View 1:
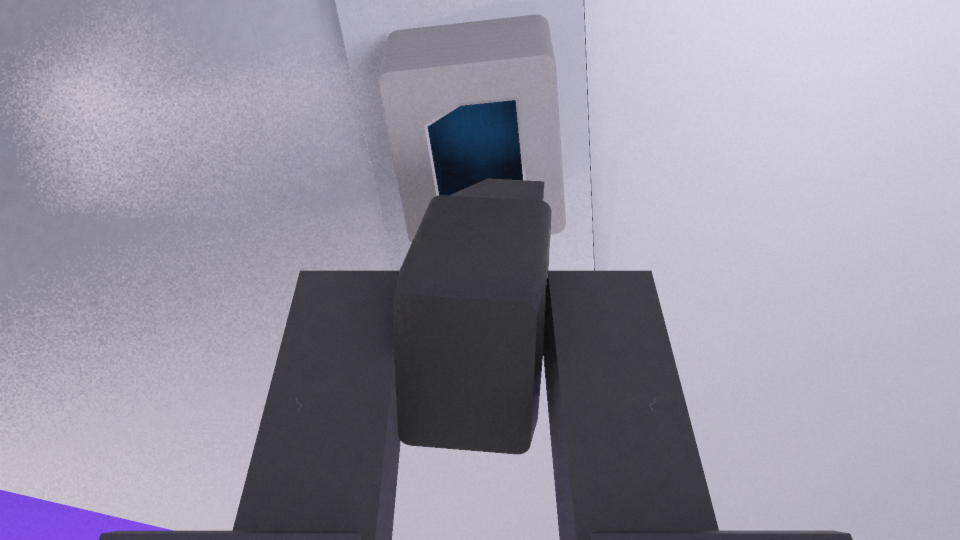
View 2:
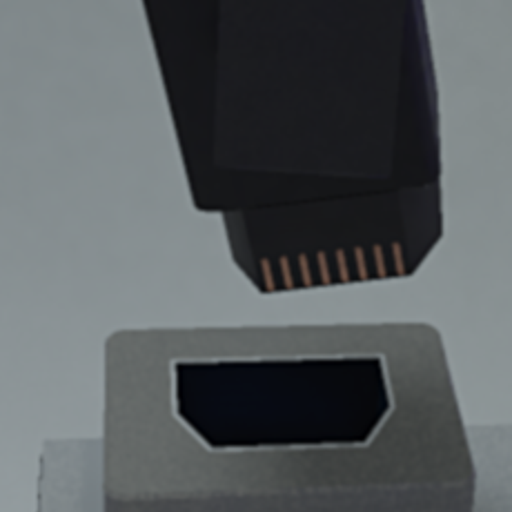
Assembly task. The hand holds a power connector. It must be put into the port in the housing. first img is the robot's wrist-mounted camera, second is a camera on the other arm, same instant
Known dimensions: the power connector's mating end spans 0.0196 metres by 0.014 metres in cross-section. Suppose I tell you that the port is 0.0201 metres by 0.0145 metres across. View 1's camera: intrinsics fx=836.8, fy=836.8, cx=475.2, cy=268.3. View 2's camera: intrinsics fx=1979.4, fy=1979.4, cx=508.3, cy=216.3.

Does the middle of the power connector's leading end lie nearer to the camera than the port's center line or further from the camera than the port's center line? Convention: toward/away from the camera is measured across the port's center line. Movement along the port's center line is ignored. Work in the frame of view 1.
Further
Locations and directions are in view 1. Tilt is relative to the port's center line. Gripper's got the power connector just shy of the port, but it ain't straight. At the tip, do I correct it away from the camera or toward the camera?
Toward
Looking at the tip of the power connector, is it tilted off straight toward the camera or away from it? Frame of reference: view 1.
Away
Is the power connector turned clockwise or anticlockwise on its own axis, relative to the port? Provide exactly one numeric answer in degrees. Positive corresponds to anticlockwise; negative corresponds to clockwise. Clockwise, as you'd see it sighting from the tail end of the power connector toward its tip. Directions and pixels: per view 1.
-7
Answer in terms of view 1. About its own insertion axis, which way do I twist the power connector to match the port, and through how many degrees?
Counterclockwise, through 7 degrees.
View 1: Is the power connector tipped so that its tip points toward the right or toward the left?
Its tip points toward the right.
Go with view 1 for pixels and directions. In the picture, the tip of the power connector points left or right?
right
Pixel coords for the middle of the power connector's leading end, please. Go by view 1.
(495, 238)
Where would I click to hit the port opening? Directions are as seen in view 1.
(477, 159)
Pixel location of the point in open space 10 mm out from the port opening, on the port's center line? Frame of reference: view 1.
(477, 191)
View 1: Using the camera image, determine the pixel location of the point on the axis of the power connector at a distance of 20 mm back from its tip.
(481, 300)
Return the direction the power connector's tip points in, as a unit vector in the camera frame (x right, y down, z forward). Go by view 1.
[0.11, -0.44, 0.89]
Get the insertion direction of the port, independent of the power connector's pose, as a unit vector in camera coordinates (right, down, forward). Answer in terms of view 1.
[0.00, -0.61, 0.79]
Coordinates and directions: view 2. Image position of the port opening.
(283, 401)
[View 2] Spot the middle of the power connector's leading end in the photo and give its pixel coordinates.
(338, 241)
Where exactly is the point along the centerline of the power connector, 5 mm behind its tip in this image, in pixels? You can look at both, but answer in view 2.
(329, 197)
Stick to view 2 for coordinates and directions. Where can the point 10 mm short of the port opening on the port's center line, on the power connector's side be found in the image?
(286, 312)
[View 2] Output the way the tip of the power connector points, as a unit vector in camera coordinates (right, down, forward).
[0.11, 0.81, 0.58]
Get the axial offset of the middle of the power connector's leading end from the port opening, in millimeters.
16
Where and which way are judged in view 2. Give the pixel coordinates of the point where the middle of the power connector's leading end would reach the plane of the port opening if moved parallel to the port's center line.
(332, 386)
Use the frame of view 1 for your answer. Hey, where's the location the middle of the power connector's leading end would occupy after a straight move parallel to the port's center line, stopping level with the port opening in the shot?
(494, 183)
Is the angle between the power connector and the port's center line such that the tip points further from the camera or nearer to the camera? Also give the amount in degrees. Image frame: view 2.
6° further
